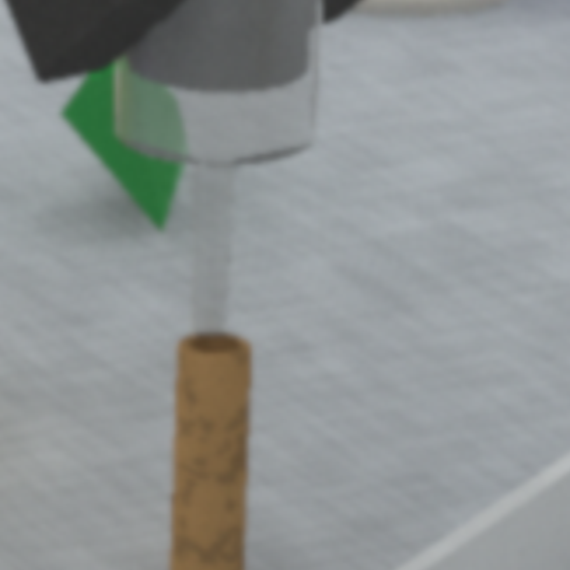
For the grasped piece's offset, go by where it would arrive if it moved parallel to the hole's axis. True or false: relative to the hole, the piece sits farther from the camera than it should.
True

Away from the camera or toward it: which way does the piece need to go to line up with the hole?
toward

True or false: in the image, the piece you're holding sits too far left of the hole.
True
